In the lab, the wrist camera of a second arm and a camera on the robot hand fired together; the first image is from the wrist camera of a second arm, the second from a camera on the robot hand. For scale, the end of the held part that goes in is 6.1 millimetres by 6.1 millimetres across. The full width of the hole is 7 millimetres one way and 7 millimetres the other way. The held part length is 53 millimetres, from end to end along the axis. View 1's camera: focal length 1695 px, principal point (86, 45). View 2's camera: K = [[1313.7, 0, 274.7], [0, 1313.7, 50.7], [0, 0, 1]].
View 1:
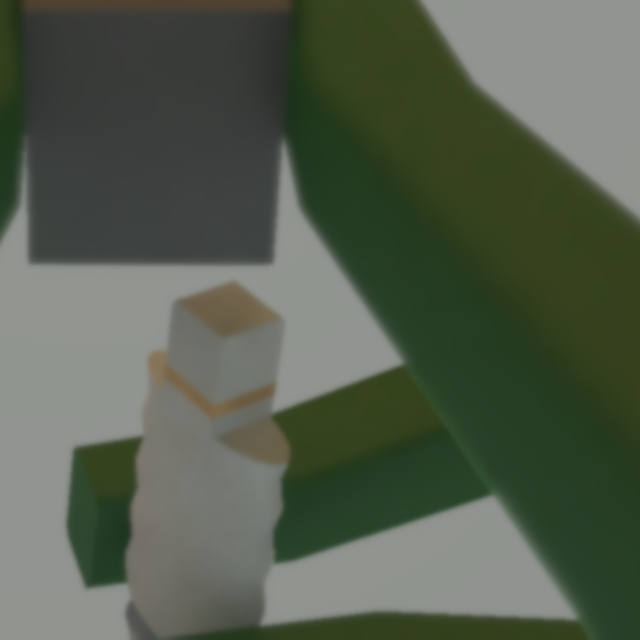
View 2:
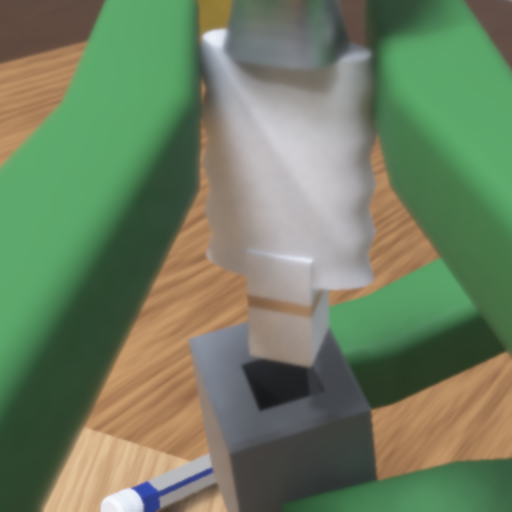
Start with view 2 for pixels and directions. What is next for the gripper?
Tilt the held part's back end 5.5 degrees left and 5.7 degrees to the near side, pivoting on its tip. Turn it 34.3 degrees counterclockwise, as seen from its back end. Move the held part 1 mm left and 5 mm to the far side. Then guide it straight in.
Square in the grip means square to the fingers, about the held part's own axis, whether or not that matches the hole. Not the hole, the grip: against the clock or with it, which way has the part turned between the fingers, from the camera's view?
with
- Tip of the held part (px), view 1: (229, 309)
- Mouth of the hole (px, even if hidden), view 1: (167, 208)
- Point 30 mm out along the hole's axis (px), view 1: (158, 502)
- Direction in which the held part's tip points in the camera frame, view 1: [0.08, -0.90, -0.42]
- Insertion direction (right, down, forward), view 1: [0.00, -0.85, -0.52]
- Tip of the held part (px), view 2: (289, 342)
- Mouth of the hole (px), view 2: (282, 377)
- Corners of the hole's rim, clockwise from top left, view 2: (240, 364), (303, 345), (325, 391), (259, 411)
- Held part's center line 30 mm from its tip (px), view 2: (286, 62)
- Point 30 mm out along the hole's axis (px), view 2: (249, 141)
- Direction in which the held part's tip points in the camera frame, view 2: [0.01, 0.90, 0.43]
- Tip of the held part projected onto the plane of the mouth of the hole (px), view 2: (298, 410)
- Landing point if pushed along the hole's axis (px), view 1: (234, 210)
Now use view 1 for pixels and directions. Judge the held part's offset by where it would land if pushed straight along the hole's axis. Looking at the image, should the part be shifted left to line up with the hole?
Yes
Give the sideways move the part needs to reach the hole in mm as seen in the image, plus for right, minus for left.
-5 mm
